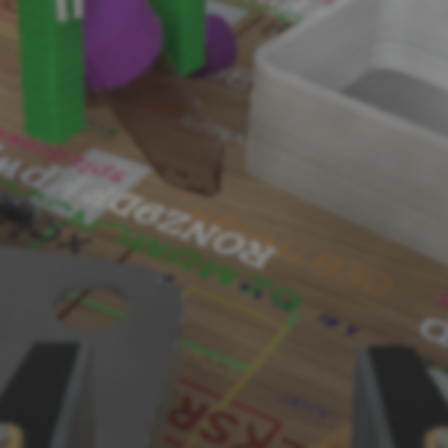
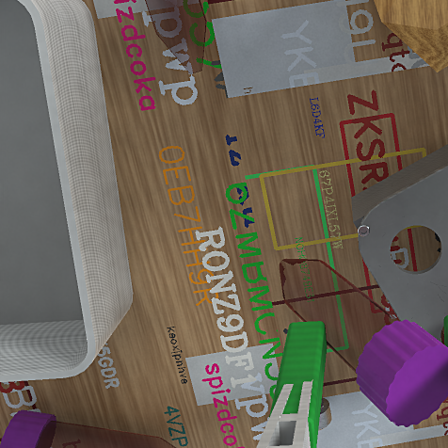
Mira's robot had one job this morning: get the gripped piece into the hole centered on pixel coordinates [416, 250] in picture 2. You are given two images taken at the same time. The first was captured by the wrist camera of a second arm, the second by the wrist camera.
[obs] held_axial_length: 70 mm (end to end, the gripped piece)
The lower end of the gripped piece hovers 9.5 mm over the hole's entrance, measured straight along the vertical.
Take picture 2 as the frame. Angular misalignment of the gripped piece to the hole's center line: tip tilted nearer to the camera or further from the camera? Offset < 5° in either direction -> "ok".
nearer

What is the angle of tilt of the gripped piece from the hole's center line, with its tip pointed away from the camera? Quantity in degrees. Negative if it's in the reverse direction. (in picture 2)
-8
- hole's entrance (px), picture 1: (92, 305)
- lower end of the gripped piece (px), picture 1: (212, 190)
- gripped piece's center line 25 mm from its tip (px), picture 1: (174, 133)
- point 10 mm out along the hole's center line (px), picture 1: (91, 270)
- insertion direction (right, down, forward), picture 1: [-0.06, 0.74, 0.67]
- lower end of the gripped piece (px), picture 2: (284, 264)
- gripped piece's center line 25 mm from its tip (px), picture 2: (324, 299)
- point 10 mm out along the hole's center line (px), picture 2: (420, 261)
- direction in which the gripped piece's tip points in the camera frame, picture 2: [-0.57, -0.28, 0.77]
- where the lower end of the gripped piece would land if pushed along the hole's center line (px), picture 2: (287, 253)
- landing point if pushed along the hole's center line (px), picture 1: (210, 221)

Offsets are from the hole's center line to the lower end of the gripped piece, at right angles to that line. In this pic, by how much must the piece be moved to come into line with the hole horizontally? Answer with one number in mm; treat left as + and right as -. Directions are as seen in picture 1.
+27 mm

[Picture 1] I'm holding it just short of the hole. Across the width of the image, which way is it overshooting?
To the right.
